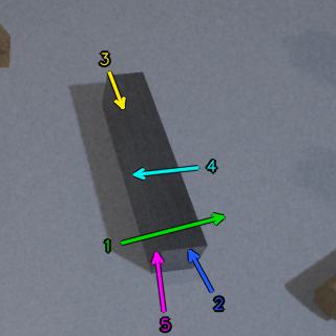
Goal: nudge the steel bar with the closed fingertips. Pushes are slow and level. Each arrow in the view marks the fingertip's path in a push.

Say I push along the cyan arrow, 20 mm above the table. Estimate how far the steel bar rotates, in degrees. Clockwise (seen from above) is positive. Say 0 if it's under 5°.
25
